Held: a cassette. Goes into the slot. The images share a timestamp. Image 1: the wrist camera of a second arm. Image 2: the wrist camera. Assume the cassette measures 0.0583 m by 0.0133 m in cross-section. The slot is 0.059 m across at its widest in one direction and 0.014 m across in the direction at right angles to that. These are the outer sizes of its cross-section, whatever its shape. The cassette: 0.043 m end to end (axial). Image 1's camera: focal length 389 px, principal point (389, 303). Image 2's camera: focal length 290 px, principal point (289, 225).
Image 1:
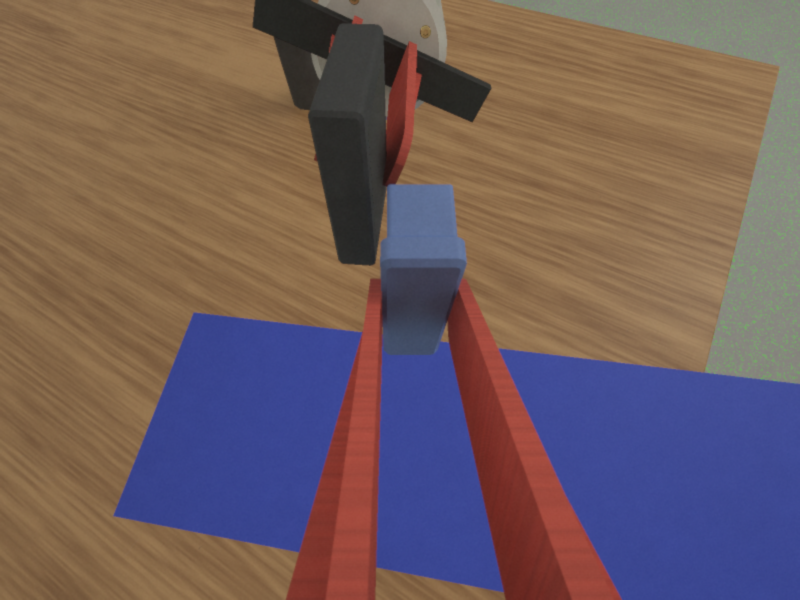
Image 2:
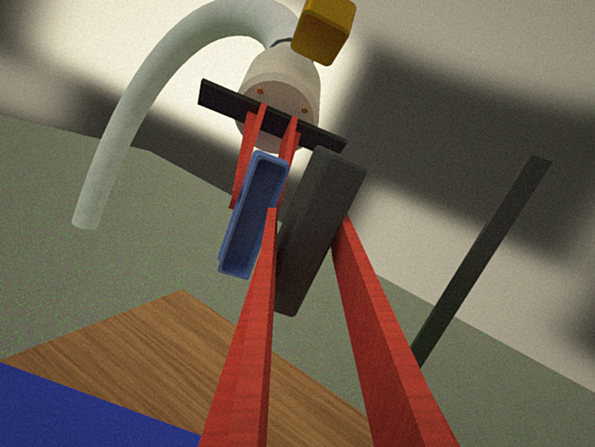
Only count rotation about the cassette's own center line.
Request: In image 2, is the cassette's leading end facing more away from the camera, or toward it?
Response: away

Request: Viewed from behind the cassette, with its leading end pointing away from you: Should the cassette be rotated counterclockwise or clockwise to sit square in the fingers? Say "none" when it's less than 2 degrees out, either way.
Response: counterclockwise
